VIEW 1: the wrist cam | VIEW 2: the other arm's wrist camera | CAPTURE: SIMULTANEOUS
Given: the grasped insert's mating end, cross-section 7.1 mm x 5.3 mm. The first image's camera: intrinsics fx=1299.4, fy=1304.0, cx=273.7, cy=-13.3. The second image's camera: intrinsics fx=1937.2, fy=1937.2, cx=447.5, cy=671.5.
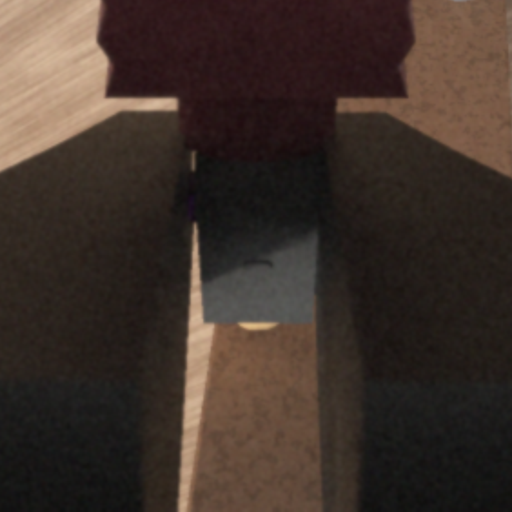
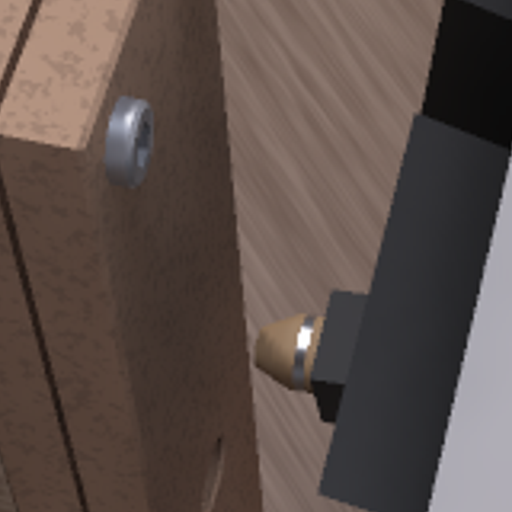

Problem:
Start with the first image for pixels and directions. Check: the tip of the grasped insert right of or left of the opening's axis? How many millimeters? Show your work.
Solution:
Tip at (258, 315), opening at (368, 266)
Gap along the axis ≈ 2.3 mm
Pushed straight in, it lands at (258, 329)
Its miss has a component of 106.1 px left
Scale that way ≈ 10.89 px/mm
Offset = 106.1 / 10.89 = 9.7 mm
=> left, 9.7 mm
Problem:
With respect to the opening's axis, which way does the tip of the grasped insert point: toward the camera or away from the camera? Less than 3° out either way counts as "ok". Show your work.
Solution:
Tip at (258, 315)
30 mm back along its center line: (257, 112)
If it were straight, that would be at (262, 81)
The difference has a component of 29.4 px toward the camera
At about 10.24 px/mm, that's 29.4 / 10.24 = 2.9 mm
Its tail end leans asin(2.9 / 30) = 6° that way, so its tip points away from the camera
=> away
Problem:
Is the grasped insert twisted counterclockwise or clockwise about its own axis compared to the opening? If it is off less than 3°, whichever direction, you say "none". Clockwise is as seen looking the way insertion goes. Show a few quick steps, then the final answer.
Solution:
Across its tip, its midline runs from (237, 315) to (279, 315)
Matched to the opening, that would run from (237, 313) to (278, 317)
So it's rolled about 6° counterclockwise
=> counterclockwise
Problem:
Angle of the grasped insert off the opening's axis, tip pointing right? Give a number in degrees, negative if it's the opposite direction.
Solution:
0
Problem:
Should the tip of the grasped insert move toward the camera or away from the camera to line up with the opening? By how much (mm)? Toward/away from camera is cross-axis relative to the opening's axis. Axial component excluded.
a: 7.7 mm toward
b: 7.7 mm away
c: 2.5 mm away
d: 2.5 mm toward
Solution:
b
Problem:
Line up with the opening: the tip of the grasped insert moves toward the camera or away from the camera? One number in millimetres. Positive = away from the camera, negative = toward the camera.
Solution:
7.7
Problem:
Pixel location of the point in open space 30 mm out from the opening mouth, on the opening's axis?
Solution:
(394, 38)
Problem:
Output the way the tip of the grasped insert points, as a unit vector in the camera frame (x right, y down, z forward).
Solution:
[-0.01, 0.67, 0.74]
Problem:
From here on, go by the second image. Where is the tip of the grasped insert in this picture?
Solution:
(259, 347)
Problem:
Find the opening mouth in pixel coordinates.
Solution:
(213, 476)
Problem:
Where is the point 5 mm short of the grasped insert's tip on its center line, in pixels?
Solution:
(313, 354)
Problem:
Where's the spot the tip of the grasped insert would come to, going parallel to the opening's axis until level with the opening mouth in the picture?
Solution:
(234, 342)
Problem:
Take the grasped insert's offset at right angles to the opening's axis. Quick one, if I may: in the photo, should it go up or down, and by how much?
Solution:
Down, 12.3 mm
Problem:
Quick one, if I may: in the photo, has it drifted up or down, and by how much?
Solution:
Up, 12.3 mm
